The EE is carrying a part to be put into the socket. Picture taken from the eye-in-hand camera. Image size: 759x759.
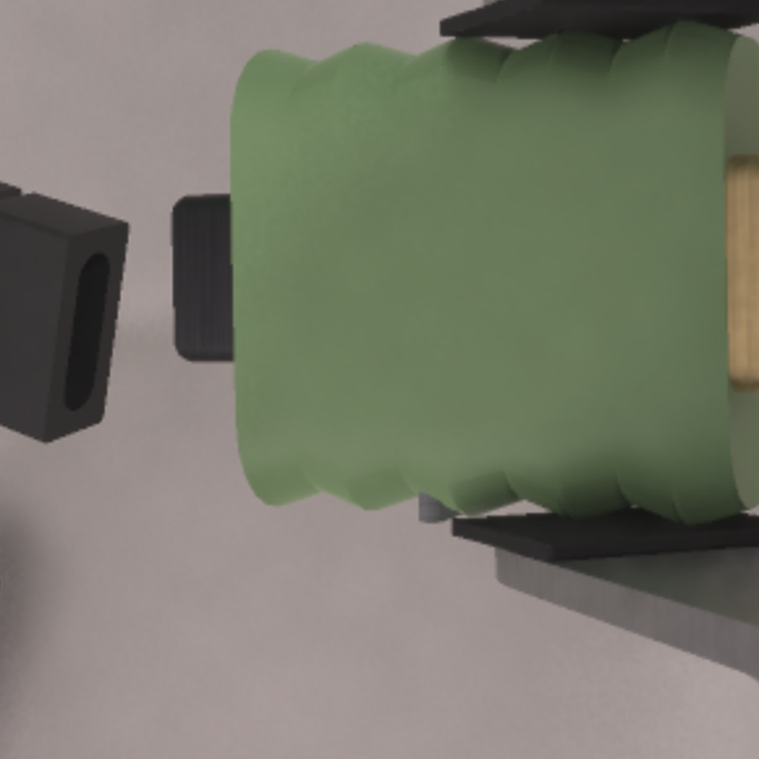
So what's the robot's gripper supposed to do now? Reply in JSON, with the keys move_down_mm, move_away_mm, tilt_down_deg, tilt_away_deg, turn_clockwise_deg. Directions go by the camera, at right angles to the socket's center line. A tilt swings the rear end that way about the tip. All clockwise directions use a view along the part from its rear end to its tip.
{"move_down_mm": 7.0, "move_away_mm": 6.0, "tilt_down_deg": 16, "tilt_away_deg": 1, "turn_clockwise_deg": -9}
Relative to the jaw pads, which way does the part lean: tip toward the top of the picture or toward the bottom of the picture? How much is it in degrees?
1° up
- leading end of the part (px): [183, 278]
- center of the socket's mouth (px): [86, 332]
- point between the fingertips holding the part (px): [567, 274]
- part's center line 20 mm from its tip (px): [407, 275]
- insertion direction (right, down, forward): [-0.84, -0.27, 0.48]
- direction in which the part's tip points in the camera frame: [-0.89, 0.01, 0.46]
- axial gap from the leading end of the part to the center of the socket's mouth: 10.9 mm
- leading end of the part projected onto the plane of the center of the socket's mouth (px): [77, 243]
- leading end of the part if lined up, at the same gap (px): [189, 368]
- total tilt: 16°
